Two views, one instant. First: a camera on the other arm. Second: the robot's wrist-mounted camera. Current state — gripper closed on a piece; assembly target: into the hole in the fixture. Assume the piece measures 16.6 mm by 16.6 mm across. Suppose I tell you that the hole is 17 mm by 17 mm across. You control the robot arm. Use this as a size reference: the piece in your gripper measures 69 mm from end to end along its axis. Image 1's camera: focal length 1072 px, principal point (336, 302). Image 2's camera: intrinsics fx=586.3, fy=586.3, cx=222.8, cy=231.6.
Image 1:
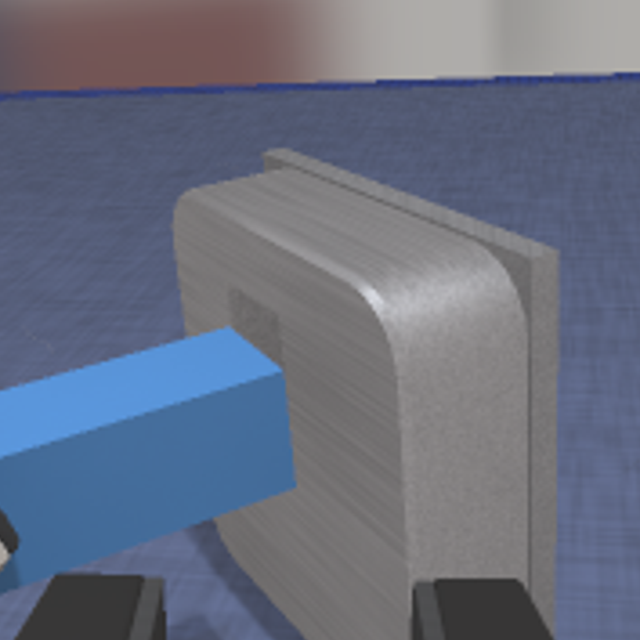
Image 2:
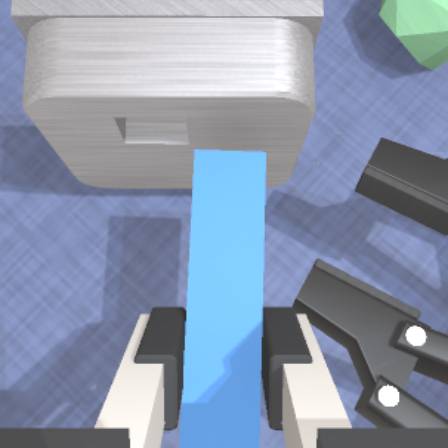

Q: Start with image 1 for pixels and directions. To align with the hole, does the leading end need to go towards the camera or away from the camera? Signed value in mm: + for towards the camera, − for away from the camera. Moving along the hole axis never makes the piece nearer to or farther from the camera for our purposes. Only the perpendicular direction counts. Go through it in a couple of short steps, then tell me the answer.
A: Image 1: leading end at (261, 405), hole at (256, 350)
Image 2: leading end at (229, 162), hole at (153, 131)
Let g be the gap along the axis, d the offset away from image 1's camera, and s the offset downward in image 1
s ≈ 7.5 mm
In image 1 it looks 1.5 mm out along the axis: 0.93 g + 0.38 d - 0.01 s = 1.5
In image 2 it looks 18.9 mm across the axis (right is positive): -0.82 d + 0.58 s = 18.9
Solving: g = 8.9 mm, d = -17.7 mm
Answer: -17.7
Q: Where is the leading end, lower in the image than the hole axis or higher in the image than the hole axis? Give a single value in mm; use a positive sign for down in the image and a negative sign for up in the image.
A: 7.5
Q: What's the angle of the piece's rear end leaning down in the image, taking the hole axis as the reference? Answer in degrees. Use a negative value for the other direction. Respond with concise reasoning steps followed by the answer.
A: Leading end at (261, 405)
30 mm back along its center line: (33, 478)
If it were straight, that would be at (35, 480)
The difference has a component of 2.8 px up in the image
At about 8.48 px/mm, that's 2.8 / 8.48 = 0.3 mm
Its rear end leans asin(0.3 / 30) = 1° that way, so its leading end points down in the image
Answer: -1
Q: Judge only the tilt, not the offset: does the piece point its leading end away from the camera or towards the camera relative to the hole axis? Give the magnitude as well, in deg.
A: Towards, 2°
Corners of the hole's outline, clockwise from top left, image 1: (225, 281), (278, 314), (288, 422), (237, 380)
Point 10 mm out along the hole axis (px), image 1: (195, 368)
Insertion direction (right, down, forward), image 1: [0.85, -0.25, 0.45]
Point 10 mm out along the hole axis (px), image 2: (152, 169)
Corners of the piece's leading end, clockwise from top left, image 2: (194, 149), (266, 152), (261, 174), (197, 172)
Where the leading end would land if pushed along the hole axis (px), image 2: (229, 128)
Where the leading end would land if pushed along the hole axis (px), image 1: (320, 385)
